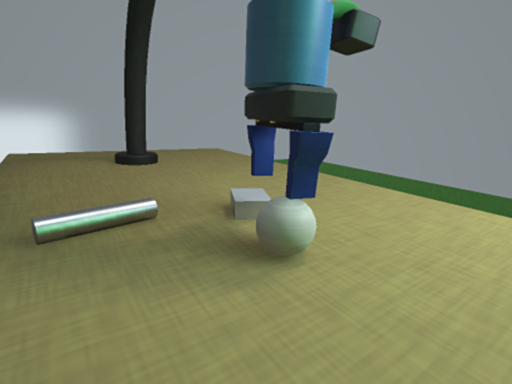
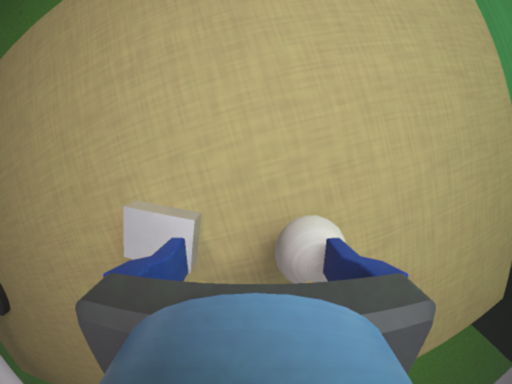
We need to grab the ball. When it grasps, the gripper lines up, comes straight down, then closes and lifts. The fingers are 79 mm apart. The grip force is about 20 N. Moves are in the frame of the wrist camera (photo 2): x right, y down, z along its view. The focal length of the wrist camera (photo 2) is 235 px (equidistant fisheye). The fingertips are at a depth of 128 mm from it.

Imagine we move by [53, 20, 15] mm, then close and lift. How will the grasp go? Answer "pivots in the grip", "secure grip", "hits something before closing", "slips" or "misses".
slips

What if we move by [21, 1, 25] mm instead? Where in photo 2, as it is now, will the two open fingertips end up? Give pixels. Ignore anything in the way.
[227, 249] and [342, 247]

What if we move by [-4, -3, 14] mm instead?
[186, 244] and [311, 245]

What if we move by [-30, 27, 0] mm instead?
[146, 293] and [272, 301]

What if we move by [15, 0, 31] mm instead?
[220, 245] and [332, 243]

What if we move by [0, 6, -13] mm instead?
[180, 272] and [330, 273]

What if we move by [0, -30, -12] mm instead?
[178, 205] and [332, 205]
